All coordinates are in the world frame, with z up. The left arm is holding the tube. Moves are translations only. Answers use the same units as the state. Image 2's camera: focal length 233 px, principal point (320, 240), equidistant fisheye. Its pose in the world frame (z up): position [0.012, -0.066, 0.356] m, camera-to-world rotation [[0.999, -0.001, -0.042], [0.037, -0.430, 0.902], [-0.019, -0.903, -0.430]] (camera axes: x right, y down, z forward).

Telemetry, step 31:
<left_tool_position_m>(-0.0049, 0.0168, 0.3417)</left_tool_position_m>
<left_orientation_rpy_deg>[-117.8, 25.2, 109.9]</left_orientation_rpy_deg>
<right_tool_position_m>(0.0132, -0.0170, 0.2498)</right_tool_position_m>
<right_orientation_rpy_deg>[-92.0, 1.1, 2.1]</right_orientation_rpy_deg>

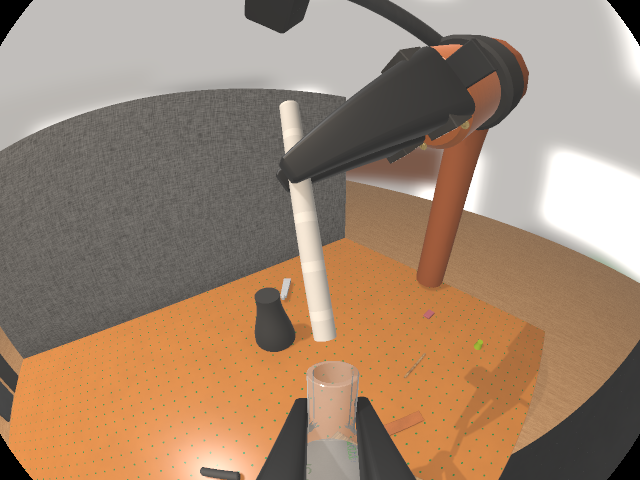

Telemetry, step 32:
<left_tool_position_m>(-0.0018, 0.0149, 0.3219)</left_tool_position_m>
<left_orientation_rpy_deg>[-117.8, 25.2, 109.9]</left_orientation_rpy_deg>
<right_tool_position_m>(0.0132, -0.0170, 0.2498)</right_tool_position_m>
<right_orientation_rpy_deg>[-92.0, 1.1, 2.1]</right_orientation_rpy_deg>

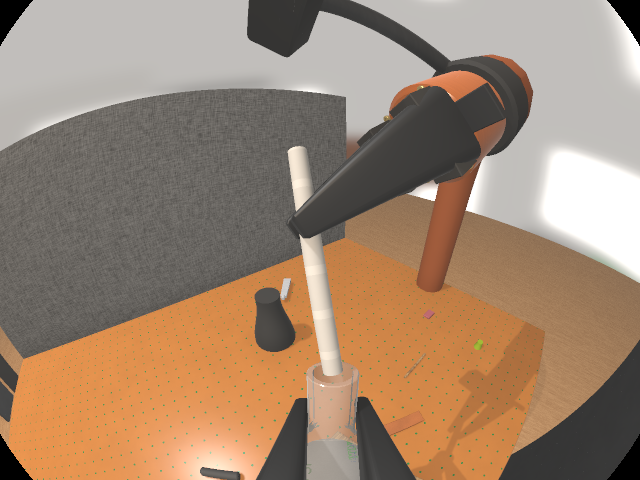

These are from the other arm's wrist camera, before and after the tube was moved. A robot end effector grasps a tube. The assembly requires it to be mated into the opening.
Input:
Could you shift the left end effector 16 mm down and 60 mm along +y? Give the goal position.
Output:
(-0.0018, 0.0749, 0.3059)

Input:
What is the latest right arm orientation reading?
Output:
[-92.0, 1.1, 2.1]
